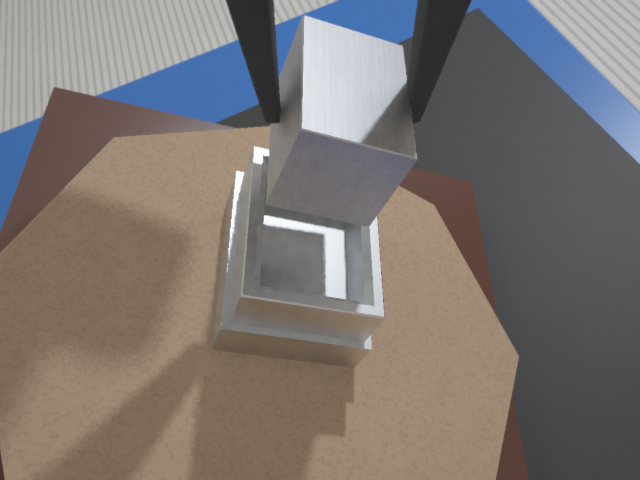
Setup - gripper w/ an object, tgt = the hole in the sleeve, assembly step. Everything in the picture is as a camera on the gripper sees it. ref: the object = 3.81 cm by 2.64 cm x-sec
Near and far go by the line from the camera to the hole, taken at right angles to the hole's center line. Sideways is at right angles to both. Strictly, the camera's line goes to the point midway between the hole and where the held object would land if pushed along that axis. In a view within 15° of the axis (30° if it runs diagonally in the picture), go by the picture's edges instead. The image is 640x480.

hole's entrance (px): (315, 226)
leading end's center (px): (318, 158)
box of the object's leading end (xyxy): [265, 95, 368, 227]
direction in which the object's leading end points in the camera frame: [-0.34, 0.54, 0.77]
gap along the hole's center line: 14.6 mm
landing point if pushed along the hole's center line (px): (301, 192)
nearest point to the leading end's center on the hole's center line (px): (333, 194)
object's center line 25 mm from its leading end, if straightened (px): (352, 86)

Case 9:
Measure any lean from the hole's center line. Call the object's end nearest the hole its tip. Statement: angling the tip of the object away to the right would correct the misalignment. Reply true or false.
true

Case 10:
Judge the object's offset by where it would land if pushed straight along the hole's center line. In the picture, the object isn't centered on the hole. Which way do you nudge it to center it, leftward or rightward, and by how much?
Rightward, 7.6 mm

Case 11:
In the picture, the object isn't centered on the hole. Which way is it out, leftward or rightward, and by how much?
Leftward, 7.6 mm

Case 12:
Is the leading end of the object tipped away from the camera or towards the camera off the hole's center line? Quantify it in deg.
towards, 1°

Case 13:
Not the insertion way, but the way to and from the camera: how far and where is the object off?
8.8 mm too far from the camera
